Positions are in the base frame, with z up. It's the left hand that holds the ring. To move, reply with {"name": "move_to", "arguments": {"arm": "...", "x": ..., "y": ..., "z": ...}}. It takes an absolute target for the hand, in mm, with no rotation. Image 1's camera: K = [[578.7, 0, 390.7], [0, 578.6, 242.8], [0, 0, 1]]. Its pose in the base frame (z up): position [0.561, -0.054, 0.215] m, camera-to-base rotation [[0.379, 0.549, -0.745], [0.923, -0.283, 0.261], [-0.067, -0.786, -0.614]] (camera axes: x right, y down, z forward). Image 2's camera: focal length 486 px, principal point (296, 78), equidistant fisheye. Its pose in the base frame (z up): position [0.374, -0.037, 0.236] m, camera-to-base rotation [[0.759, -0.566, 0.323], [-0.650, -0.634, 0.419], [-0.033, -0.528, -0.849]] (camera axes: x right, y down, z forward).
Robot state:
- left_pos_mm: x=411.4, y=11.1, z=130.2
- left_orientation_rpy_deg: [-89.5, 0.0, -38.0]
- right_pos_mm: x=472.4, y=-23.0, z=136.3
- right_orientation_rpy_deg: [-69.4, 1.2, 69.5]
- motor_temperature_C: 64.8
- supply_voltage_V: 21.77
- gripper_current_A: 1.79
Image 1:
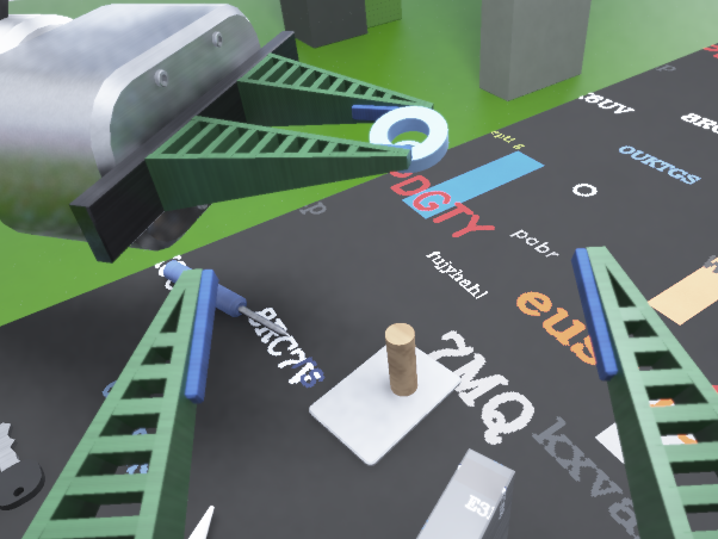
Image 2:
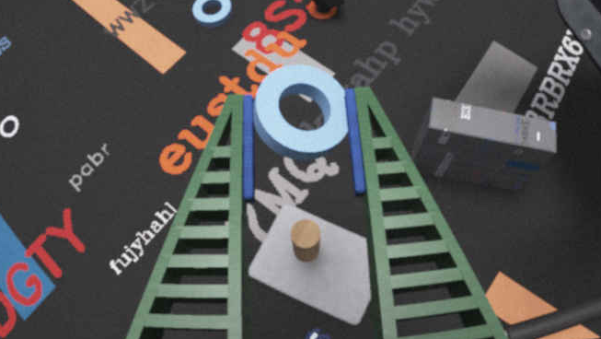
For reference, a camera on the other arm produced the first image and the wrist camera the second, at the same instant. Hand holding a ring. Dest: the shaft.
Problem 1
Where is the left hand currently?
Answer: x=411.4, y=11.1, z=130.2
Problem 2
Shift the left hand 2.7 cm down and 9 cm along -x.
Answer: {"name": "move_to", "arguments": {"arm": "left", "x": 321.4, "y": 11.1, "z": 103.2}}
